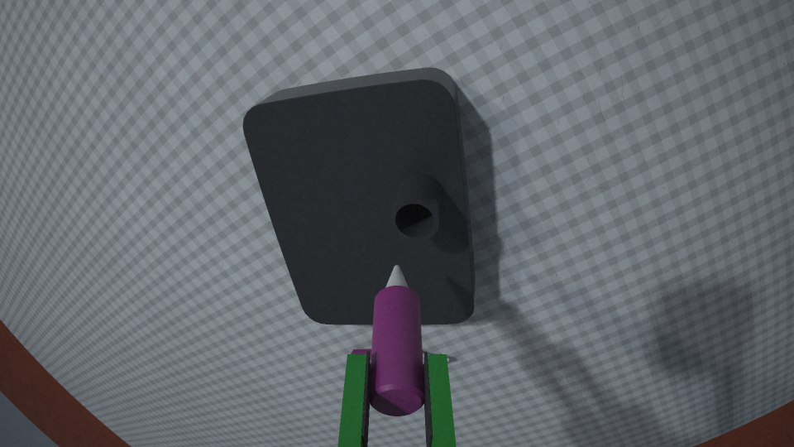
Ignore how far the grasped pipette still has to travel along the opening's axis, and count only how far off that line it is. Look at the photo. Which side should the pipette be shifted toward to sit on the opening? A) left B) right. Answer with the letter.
B
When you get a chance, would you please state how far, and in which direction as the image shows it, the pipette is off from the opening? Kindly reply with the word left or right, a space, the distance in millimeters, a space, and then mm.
left 2 mm
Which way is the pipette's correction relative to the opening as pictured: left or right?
Right
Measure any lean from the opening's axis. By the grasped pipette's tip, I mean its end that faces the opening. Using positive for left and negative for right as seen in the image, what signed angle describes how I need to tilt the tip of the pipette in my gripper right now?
-9°
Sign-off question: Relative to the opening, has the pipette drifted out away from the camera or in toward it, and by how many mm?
Out away from the camera, 16 mm
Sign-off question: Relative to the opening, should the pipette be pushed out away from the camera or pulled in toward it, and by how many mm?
In toward the camera, 16 mm
